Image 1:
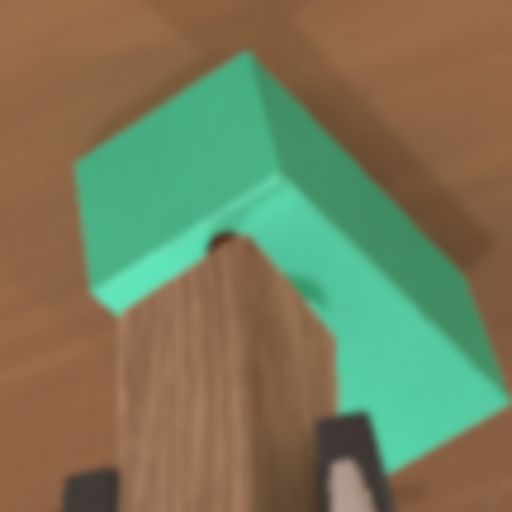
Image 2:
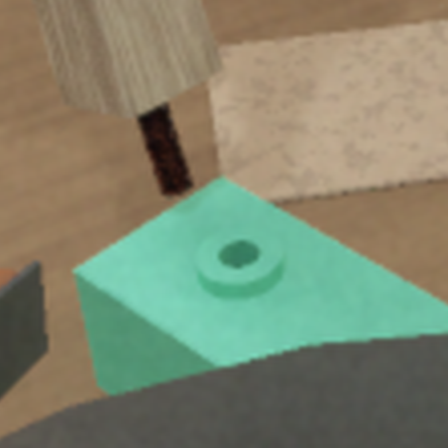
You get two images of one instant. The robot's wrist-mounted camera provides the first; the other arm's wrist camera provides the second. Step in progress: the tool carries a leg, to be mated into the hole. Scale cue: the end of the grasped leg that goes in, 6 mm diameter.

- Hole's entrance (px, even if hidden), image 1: (280, 331)
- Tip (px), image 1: (226, 248)
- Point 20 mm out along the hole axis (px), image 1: (308, 444)
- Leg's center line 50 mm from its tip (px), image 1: (231, 489)
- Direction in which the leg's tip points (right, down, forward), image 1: [0.00, -0.34, 0.94]
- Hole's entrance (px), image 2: (239, 254)
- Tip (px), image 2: (177, 189)
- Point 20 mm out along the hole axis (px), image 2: (227, 156)
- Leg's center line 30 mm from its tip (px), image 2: (125, 27)
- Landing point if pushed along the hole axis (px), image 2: (177, 193)
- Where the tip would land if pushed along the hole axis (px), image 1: (225, 243)

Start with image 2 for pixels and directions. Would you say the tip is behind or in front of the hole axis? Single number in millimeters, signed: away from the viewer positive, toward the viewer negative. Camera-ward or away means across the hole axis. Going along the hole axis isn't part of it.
18

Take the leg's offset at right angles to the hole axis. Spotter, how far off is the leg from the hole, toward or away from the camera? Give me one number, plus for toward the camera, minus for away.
-18 mm

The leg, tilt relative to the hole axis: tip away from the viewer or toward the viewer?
Toward

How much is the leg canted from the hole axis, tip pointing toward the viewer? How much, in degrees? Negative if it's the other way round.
14.1

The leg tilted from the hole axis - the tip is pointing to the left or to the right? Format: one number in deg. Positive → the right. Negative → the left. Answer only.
8.8

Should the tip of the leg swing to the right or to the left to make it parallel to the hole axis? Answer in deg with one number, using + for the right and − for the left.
-8.8

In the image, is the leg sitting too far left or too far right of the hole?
Left

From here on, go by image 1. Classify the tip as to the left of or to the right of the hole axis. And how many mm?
Left, 5 mm
